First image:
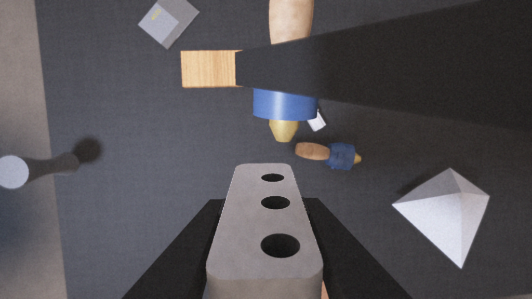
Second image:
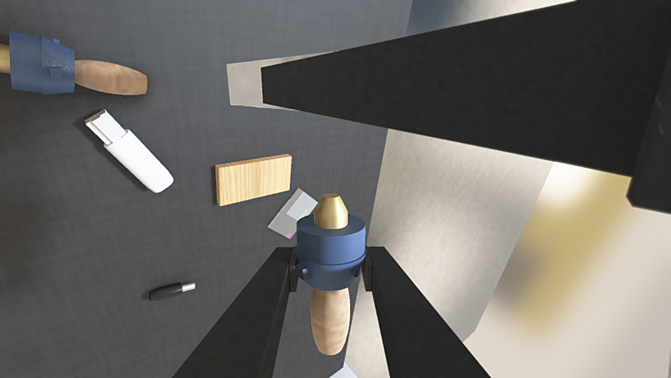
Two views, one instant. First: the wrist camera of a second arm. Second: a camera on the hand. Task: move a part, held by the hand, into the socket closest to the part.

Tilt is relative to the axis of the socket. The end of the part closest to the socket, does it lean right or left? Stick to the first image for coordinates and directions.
It leans left.

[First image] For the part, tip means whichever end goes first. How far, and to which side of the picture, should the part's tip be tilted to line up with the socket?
2.9° to the right

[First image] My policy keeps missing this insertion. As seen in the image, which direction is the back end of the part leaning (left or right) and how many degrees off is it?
Right, 2.9 degrees

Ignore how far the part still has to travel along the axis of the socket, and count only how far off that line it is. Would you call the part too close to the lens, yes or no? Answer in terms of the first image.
Yes

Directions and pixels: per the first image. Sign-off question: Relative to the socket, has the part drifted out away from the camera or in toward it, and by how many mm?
In toward the camera, 3 mm

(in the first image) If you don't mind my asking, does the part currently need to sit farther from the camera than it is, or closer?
farther

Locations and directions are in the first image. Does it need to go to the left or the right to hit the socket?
left

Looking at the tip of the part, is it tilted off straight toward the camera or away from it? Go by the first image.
Away

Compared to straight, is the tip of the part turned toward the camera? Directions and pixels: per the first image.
No

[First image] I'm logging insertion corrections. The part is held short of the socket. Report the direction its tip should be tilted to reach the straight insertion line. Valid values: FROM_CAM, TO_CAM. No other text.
TO_CAM
